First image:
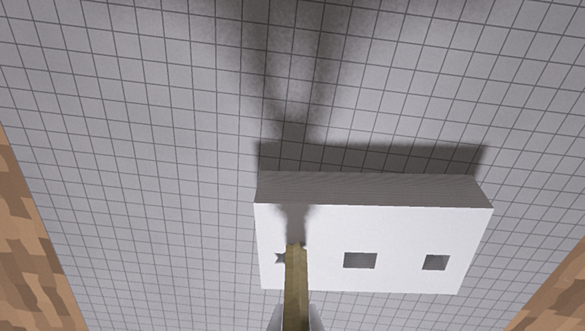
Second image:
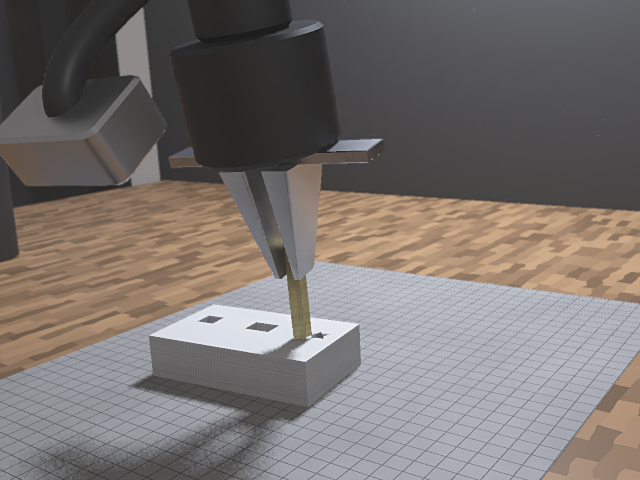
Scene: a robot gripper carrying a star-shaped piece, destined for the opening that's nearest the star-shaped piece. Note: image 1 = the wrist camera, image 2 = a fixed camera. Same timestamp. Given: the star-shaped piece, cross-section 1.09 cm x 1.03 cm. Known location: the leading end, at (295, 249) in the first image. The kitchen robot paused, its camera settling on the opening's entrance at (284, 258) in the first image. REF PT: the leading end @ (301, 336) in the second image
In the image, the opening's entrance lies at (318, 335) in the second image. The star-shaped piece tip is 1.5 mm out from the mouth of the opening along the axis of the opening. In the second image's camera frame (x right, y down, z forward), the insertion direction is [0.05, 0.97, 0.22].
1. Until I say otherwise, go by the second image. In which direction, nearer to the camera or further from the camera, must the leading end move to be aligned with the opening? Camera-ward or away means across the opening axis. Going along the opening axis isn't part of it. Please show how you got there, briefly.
The second image: leading end at (301, 336), opening at (318, 335)
The first image: leading end at (295, 249), opening at (284, 258)
Let g be the gap along the axis, d the offset away from the second image's camera, and s the offset to the right in the second image
s ≈ -9.1 mm
In the second image it looks -0.2 mm out along the axis: 0.94 g + 0.34 d = -0.2
In the first image it looks 4.7 mm across the axis (right is positive): 0.58 d - 0.82 s = 4.7
Solving: g = 1.5 mm, d = -4.8 mm
Answer: Further

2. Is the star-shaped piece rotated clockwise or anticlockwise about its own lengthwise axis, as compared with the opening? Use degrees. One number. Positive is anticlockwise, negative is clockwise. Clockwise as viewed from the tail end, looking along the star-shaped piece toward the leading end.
0

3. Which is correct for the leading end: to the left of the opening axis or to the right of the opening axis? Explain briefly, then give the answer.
Leading end at (301, 336), opening at (318, 335)
Gap along the axis ≈ 1.5 mm
Pushed straight in, it lands at (301, 339)
Its miss has a component of 16.3 px to the left
Scale that way ≈ 1.8 px/mm
Offset = 16.3 / 1.8 = 9.1 mm
Answer: Left

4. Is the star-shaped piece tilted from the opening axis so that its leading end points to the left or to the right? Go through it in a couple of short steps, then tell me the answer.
Leading end at (301, 336)
30 mm back along its center line: (296, 284)
If it were straight, that would be at (298, 284)
The difference has a component of 2.3 px to the left
At about 1.84 px/mm, that's 2.3 / 1.84 = 1.2 mm
Its tail end leans asin(1.2 / 30) = 2° that way, so its leading end points to the right
Answer: Right
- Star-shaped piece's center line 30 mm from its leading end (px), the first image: (295, 304)
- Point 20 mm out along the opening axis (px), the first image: (282, 293)
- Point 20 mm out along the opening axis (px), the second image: (316, 301)
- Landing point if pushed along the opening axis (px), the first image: (295, 247)
